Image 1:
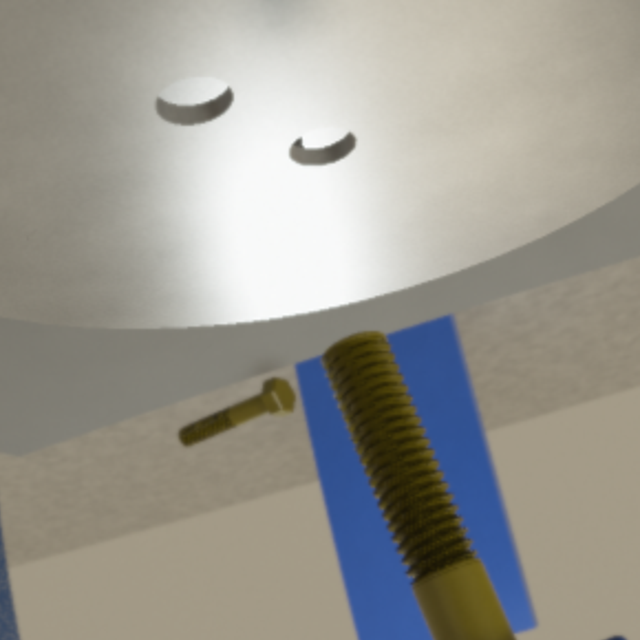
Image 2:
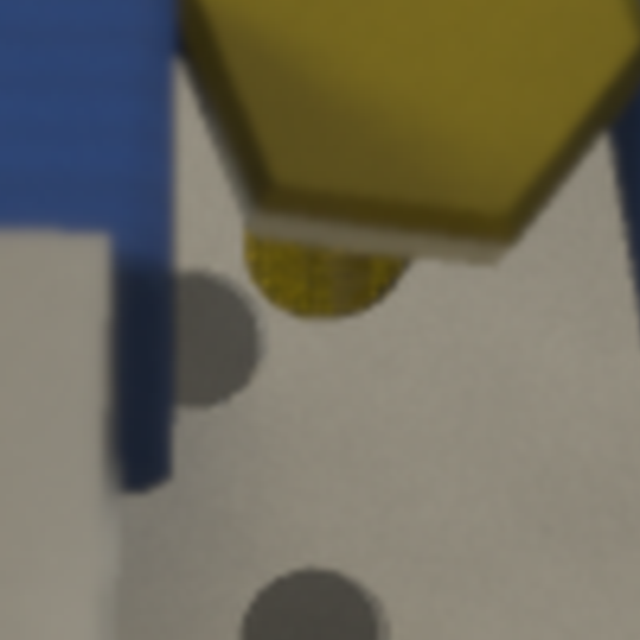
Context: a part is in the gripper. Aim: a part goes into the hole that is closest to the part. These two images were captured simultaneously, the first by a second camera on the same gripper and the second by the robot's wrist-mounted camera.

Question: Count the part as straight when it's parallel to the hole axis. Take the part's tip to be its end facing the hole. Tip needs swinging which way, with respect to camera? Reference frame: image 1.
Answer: Toward the camera.
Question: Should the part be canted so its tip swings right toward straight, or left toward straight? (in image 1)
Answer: Right
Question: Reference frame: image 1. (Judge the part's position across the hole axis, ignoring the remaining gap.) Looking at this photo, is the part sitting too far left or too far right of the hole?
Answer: It's sitting too far left.
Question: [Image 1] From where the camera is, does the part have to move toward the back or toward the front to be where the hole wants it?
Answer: front
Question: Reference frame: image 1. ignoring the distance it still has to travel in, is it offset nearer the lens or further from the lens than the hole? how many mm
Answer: further from the lens, 4.5 mm
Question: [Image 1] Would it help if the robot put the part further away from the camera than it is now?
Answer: No
